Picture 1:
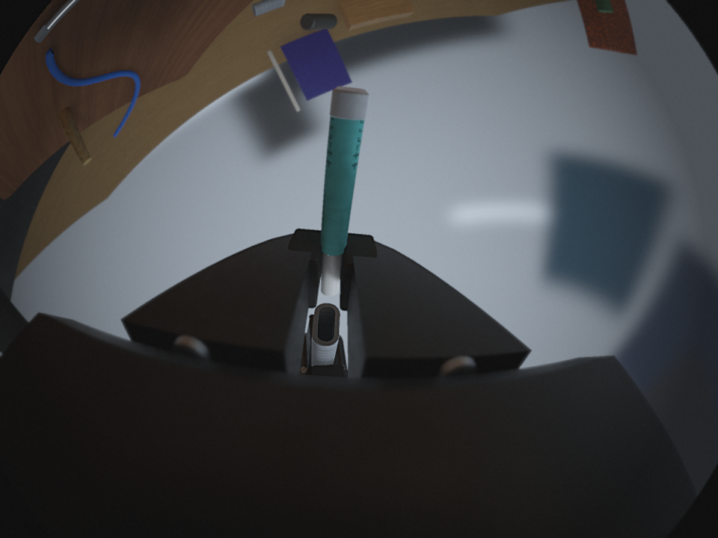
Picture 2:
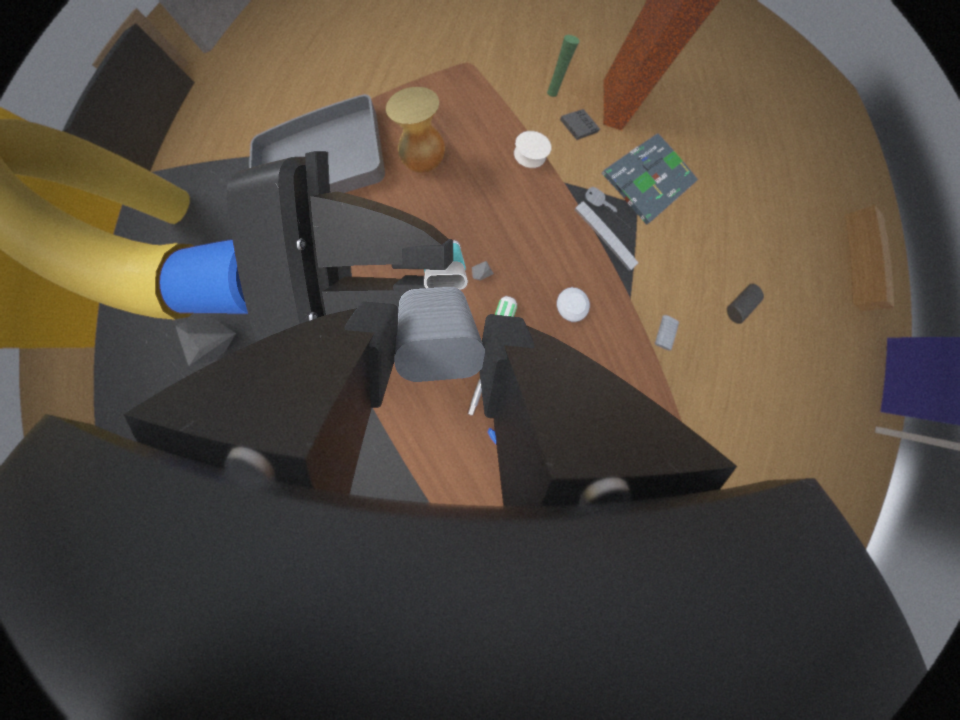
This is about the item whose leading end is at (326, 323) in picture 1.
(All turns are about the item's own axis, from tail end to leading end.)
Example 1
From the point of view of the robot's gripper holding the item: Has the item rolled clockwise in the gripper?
No
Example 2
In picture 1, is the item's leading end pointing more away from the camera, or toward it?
Toward
